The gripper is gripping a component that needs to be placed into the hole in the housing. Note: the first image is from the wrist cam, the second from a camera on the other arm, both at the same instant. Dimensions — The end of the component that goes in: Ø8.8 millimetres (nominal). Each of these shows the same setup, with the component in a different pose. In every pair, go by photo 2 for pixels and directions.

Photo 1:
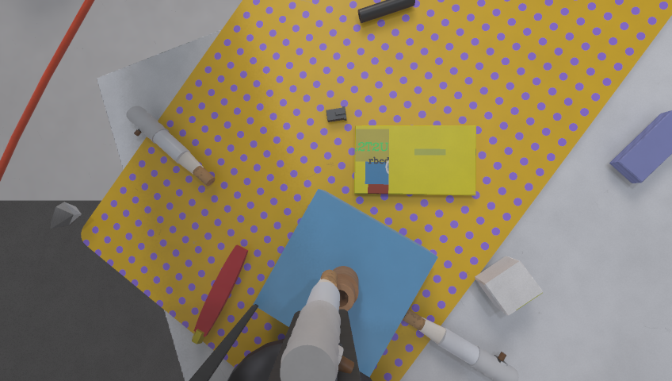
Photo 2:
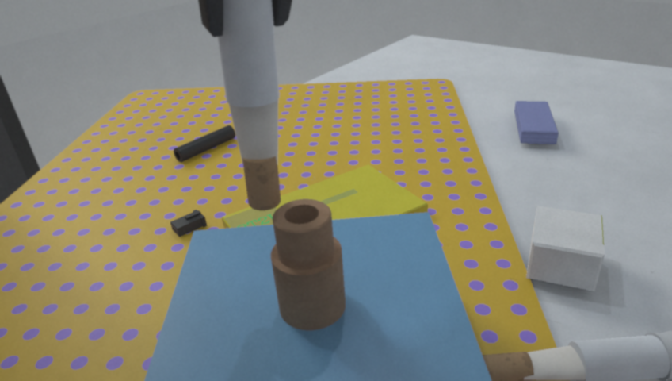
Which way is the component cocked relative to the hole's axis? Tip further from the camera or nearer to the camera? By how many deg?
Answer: nearer, 1°

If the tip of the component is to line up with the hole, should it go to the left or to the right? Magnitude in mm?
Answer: right, 9.2 mm

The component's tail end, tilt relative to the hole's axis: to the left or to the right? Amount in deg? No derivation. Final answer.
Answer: right, 2°

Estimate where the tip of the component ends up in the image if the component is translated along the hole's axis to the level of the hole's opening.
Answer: (264, 203)

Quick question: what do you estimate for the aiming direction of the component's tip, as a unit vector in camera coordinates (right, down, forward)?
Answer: [0.02, 0.86, 0.50]

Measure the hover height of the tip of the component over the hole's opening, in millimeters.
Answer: 0.3 mm

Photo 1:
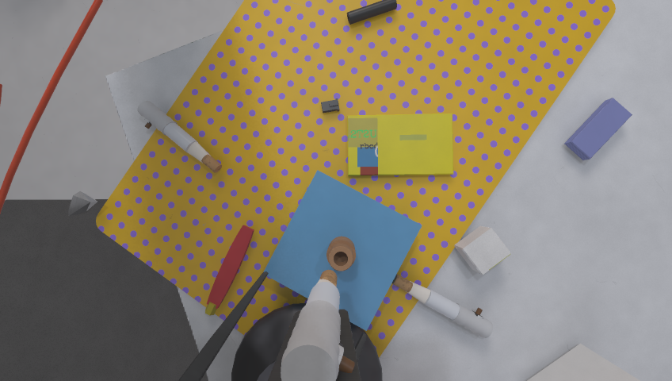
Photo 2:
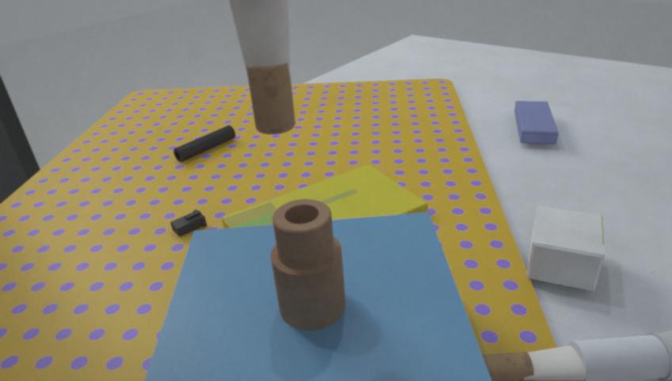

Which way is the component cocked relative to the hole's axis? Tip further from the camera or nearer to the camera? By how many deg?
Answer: 0°

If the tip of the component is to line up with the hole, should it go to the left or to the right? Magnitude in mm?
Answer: right, 3.5 mm

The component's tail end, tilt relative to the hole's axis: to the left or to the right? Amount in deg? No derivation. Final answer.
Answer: 0°

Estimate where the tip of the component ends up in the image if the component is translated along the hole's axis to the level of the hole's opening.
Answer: (289, 229)

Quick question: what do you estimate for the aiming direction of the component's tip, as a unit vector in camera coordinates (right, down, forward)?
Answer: [0.06, 0.86, 0.52]

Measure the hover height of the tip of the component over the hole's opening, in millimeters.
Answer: 27.8 mm

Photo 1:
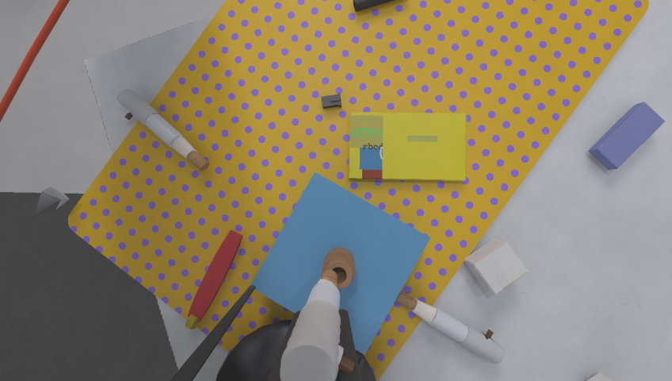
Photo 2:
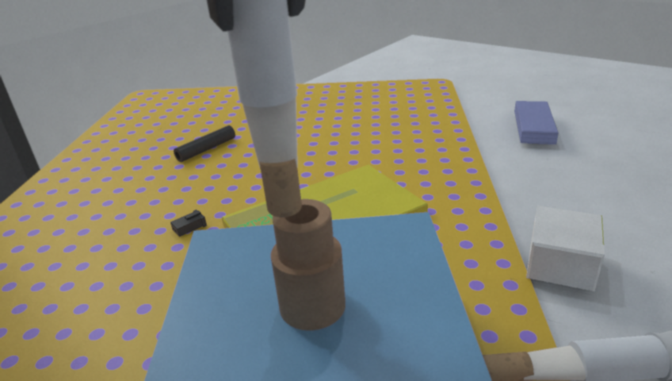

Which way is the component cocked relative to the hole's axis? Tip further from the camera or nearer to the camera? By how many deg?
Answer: 0°

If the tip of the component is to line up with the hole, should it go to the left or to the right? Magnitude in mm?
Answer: right, 4.1 mm

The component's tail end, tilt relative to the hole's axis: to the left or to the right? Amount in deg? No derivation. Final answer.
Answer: 0°

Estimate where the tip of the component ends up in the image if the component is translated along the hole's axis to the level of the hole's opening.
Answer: (286, 220)

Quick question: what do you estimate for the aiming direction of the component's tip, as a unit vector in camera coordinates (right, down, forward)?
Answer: [0.07, 0.85, 0.52]

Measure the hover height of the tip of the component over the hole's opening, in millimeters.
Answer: 3.9 mm

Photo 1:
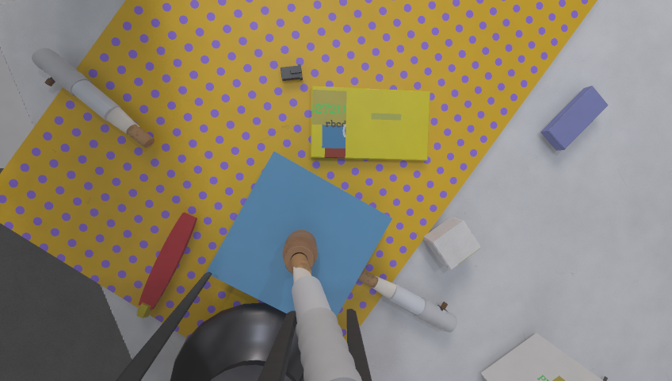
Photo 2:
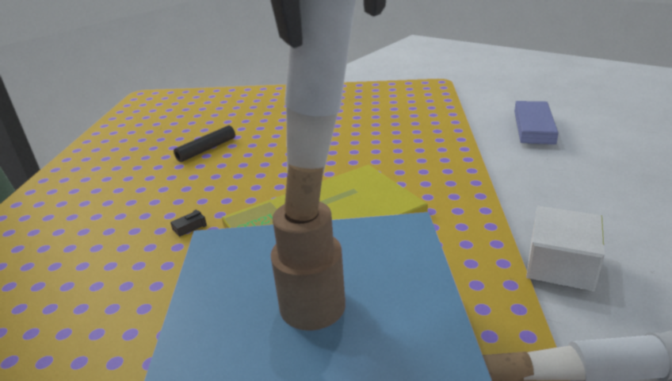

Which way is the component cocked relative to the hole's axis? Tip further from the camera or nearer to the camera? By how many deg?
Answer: further, 2°

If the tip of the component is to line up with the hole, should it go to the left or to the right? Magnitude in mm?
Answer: right, 0.1 mm

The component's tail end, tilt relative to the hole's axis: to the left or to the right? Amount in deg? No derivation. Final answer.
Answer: right, 11°

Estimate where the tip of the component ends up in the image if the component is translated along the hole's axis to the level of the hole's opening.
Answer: (301, 214)

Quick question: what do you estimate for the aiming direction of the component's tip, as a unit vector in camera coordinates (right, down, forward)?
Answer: [-0.13, 0.84, 0.53]

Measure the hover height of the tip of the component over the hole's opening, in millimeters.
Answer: 0.9 mm

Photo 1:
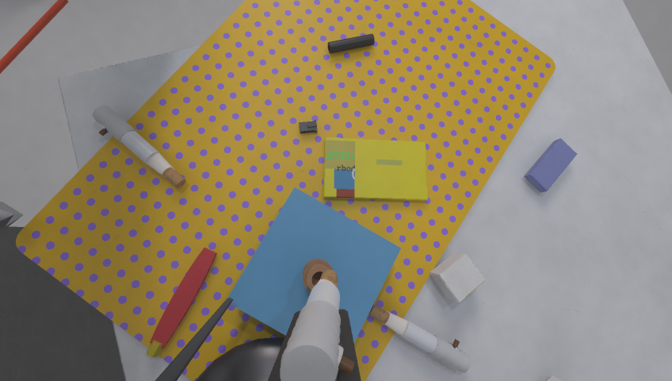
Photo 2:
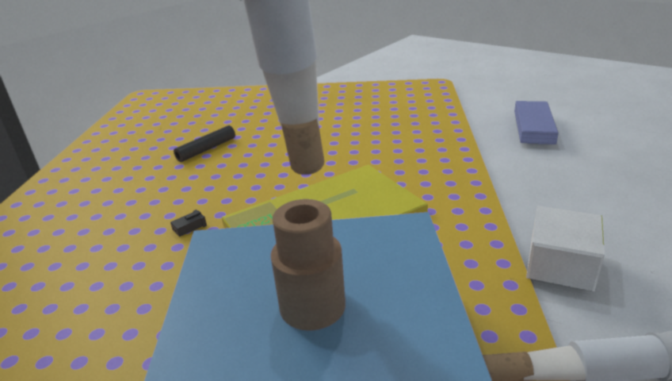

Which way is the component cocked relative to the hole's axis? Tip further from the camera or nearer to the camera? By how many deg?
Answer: further, 11°

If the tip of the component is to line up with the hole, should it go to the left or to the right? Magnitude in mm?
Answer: left, 2.9 mm

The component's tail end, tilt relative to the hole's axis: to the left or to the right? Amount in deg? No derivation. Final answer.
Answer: left, 4°

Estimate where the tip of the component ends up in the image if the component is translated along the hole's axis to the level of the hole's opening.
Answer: (311, 204)

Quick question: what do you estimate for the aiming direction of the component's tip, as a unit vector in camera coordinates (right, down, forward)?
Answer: [0.11, 0.73, 0.67]

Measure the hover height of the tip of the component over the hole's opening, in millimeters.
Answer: 12.1 mm
